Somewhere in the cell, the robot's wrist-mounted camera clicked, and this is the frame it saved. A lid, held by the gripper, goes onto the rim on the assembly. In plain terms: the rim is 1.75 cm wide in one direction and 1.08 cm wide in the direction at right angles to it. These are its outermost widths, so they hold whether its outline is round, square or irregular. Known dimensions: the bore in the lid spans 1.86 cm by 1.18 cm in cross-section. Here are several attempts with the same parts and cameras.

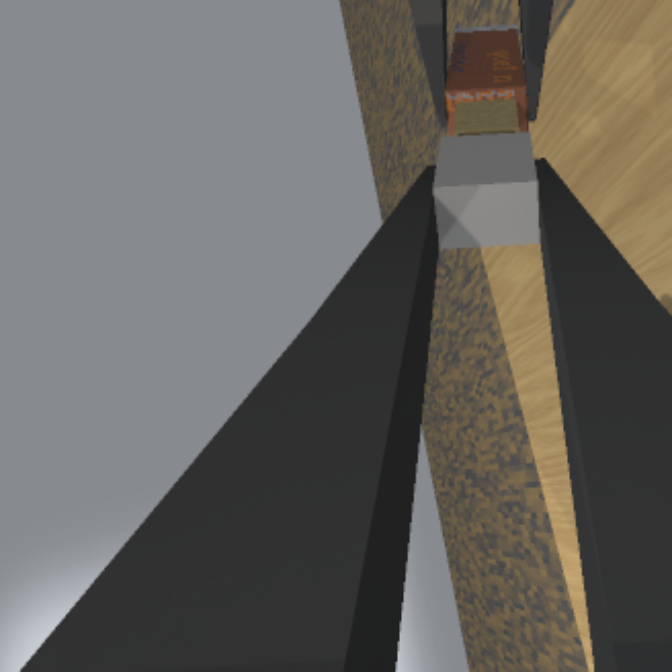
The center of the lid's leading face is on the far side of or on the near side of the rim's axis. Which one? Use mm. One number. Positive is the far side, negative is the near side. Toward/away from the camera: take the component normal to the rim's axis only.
0.0

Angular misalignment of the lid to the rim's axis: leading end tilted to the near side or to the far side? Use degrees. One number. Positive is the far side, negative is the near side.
0

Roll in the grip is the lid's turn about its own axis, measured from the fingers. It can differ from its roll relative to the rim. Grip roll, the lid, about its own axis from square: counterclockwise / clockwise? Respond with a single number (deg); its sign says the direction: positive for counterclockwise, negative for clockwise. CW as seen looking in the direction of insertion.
0
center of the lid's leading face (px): (487, 161)
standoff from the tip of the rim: 8.8 mm

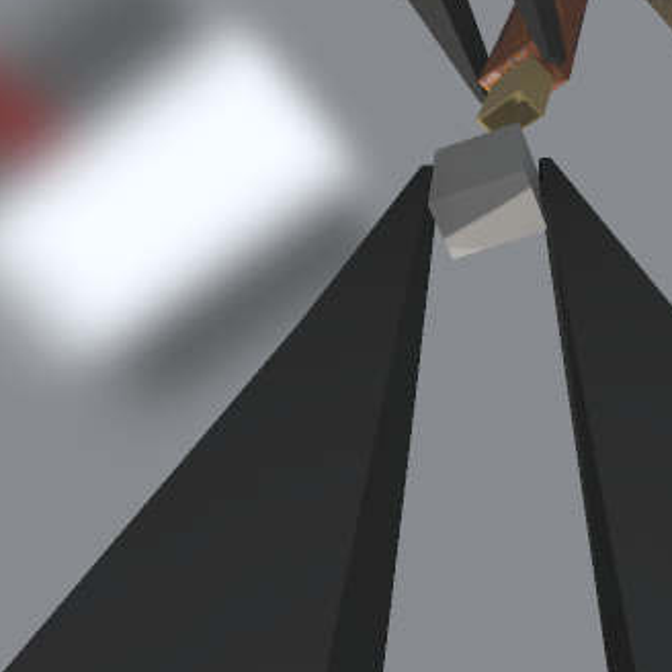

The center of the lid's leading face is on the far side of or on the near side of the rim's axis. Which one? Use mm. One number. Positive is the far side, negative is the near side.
-2.3

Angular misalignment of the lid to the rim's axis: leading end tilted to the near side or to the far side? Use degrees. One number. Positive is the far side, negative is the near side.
14

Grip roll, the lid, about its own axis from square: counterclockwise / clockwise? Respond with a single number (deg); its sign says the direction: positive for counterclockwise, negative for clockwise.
17
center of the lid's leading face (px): (487, 161)
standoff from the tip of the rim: 25.8 mm

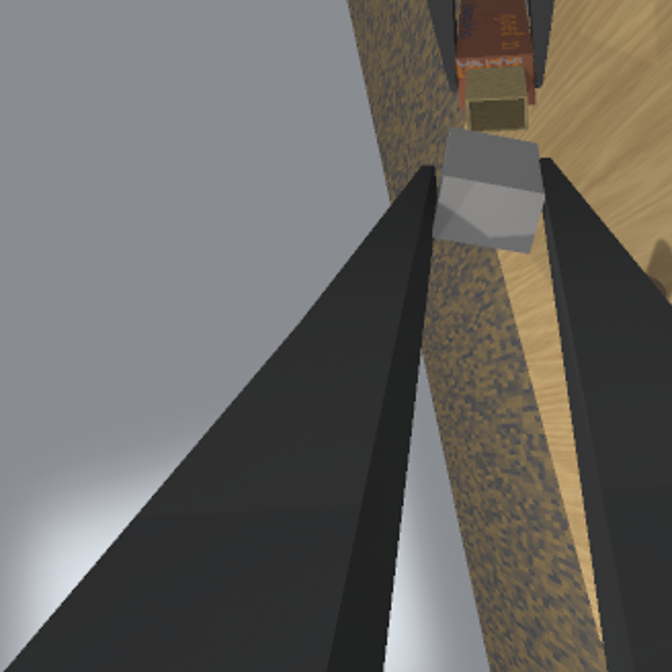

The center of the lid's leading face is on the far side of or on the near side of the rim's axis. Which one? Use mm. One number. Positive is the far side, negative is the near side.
2.7

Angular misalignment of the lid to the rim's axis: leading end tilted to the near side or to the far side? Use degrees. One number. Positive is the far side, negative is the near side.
5

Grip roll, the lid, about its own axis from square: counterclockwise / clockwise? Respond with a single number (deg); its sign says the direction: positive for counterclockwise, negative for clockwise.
-15
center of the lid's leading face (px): (487, 161)
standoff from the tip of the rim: 20.6 mm

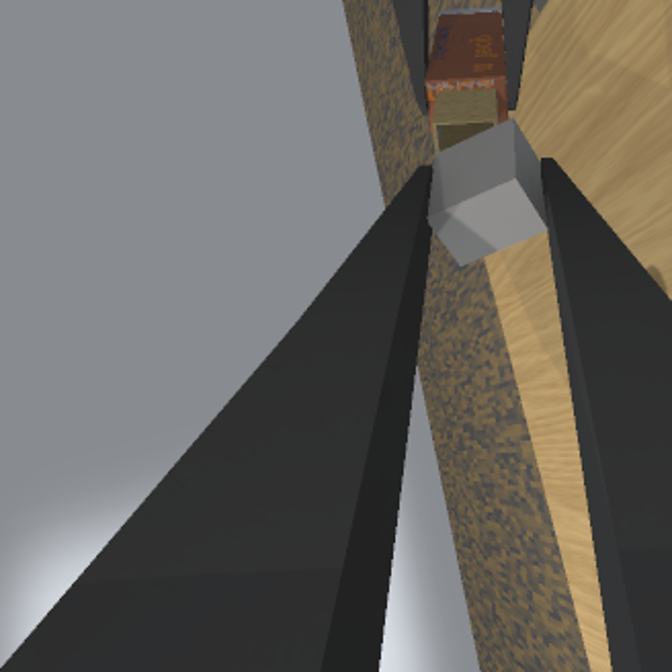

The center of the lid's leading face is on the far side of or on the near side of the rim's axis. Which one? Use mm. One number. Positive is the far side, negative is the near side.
-0.9

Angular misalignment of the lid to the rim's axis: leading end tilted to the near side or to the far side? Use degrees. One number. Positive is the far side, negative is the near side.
-3

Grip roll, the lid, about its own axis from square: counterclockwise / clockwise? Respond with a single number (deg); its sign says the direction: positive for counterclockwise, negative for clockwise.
25
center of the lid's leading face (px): (489, 158)
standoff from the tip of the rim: 12.3 mm

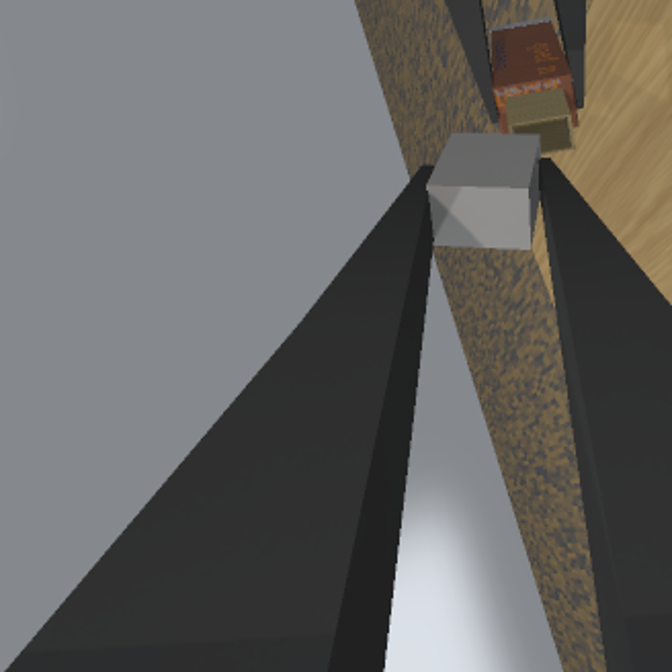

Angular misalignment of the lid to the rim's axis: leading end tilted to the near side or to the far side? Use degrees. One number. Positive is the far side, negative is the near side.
-1

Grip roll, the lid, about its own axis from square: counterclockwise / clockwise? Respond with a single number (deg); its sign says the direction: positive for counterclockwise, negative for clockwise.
0
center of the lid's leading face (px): (497, 160)
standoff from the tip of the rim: 14.2 mm

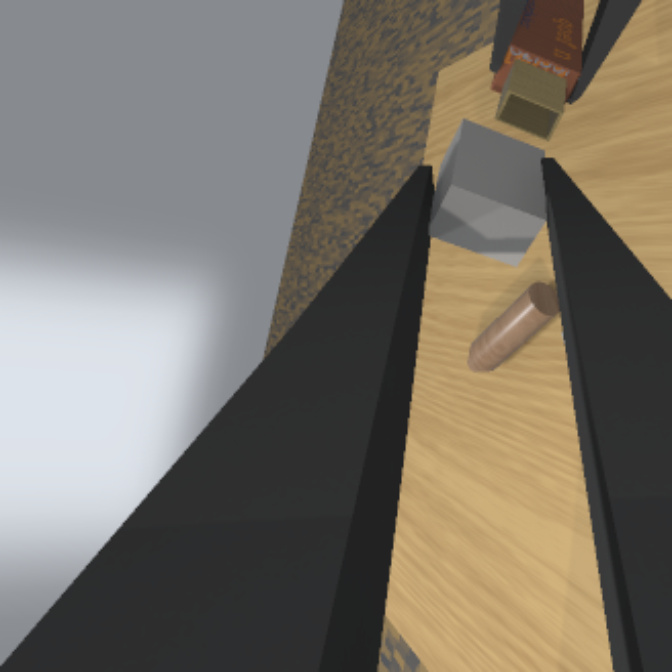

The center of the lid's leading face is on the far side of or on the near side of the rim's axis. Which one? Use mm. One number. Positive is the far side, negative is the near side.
-1.3

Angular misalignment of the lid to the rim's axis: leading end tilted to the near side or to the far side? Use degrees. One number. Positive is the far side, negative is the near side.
-1

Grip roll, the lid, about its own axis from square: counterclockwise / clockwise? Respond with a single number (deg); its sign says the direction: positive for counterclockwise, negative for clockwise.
-27
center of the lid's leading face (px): (492, 157)
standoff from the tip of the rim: 26.2 mm

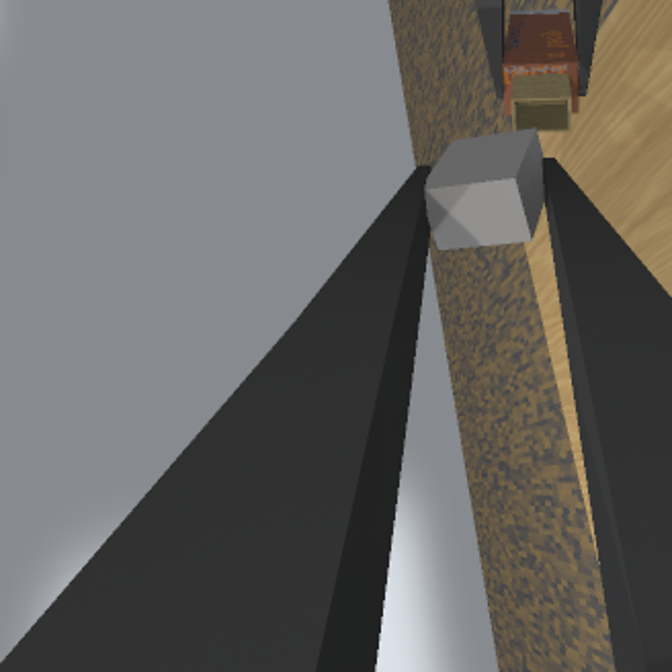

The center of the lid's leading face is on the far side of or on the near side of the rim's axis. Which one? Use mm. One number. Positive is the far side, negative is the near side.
2.4

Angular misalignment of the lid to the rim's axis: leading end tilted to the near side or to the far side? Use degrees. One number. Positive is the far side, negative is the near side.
-1

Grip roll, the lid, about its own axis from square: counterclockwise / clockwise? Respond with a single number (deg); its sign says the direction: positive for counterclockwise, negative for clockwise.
11
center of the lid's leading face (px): (501, 161)
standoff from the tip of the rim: 26.5 mm

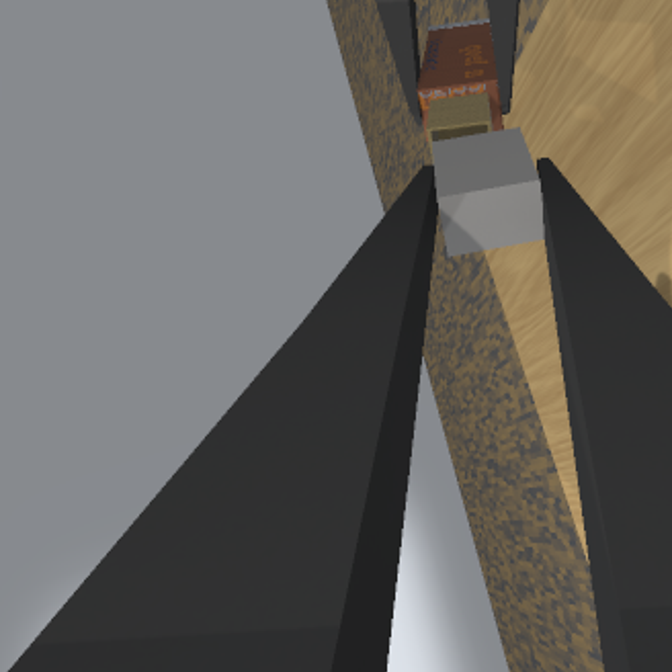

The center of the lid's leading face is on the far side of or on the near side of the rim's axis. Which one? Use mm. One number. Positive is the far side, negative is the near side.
-0.5

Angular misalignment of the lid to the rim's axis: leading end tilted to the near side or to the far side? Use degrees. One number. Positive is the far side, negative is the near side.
-2

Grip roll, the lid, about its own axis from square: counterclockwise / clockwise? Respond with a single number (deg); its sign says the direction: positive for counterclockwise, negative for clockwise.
4
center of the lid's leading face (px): (479, 160)
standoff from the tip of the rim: 12.3 mm
